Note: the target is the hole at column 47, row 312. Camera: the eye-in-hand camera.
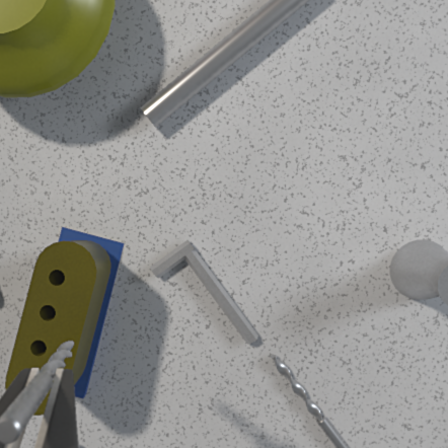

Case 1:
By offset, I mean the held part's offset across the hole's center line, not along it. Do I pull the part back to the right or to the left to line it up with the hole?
left
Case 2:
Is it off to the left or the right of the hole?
right
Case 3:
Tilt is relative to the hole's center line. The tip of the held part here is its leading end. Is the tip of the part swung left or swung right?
It's swung left.
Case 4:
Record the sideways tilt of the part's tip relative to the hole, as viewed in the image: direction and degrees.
Left, 4°
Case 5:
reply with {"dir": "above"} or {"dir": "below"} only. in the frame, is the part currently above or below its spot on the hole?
{"dir": "below"}
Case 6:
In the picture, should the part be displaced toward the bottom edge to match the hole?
No
